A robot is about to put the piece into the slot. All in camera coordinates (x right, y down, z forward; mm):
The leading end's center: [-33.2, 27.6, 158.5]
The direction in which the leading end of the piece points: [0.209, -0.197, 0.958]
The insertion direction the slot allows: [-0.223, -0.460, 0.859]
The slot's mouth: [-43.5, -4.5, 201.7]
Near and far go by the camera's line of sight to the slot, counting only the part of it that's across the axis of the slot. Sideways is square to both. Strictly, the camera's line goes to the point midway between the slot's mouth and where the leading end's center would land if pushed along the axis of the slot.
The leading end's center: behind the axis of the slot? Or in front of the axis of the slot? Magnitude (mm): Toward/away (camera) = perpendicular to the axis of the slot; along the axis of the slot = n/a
8 mm behind

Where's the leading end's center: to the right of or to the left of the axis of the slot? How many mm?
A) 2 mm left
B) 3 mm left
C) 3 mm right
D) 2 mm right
A

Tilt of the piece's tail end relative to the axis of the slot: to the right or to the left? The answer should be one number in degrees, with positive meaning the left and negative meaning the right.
25

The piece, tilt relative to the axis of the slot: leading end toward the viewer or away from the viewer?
away
